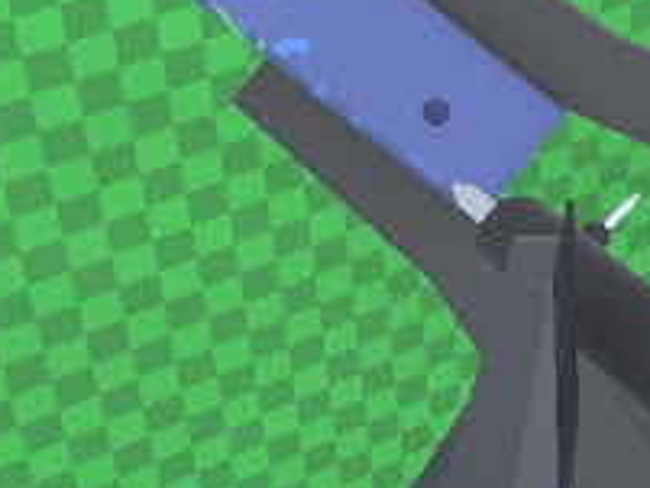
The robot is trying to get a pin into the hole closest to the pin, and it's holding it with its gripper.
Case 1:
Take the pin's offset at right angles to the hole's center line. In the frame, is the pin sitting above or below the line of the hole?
Below
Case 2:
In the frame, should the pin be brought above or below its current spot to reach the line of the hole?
Above
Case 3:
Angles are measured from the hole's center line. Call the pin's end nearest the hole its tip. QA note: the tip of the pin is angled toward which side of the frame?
Left
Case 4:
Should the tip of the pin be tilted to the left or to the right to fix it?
The tip should be tilted to the right.
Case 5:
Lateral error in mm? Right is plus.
2.3 mm
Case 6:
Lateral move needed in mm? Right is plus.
-2.3 mm
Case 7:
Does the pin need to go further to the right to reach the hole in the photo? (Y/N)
N
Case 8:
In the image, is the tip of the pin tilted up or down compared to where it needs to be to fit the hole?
up
